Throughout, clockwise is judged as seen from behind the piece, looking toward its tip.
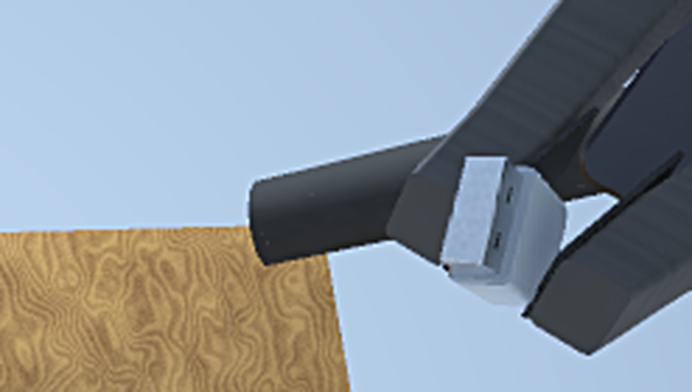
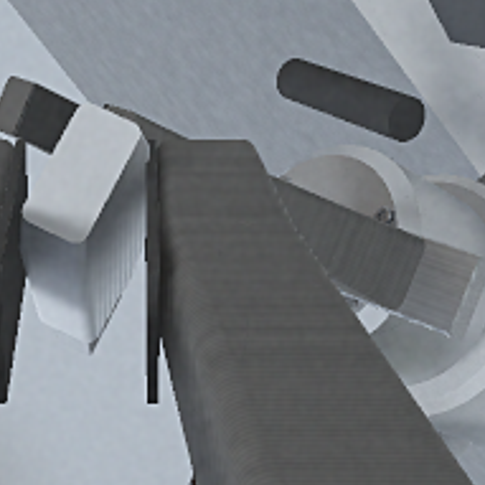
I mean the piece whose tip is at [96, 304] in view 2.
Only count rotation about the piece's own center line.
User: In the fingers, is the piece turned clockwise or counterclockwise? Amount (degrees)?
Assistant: clockwise, 26°

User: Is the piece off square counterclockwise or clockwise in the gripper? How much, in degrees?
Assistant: clockwise, 26°

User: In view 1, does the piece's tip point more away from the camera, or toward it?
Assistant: toward
